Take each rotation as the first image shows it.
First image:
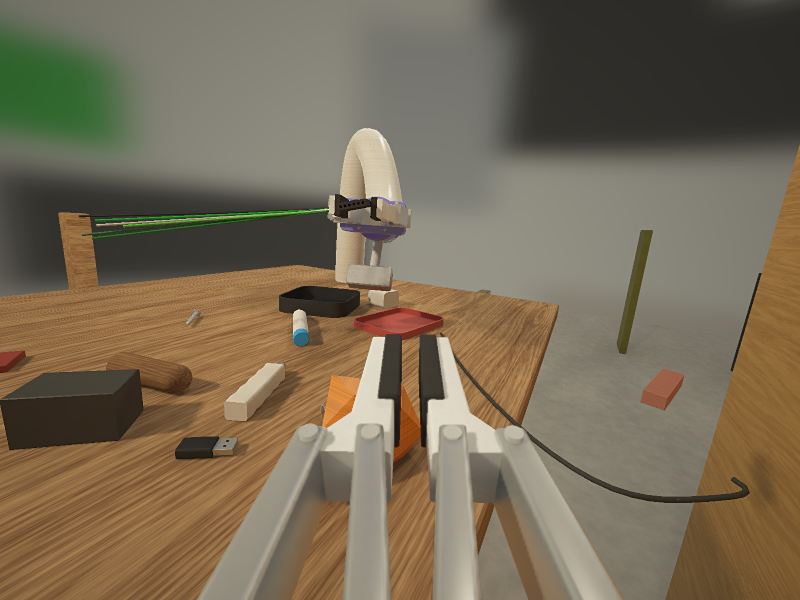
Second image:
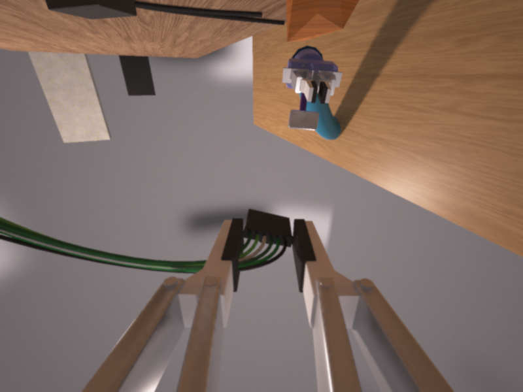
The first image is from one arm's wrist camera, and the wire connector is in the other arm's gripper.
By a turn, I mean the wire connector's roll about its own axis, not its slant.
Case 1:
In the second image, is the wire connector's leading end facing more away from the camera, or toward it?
away

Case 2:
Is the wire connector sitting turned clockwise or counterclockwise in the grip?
counterclockwise

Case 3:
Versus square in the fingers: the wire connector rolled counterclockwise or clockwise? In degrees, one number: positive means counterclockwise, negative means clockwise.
14
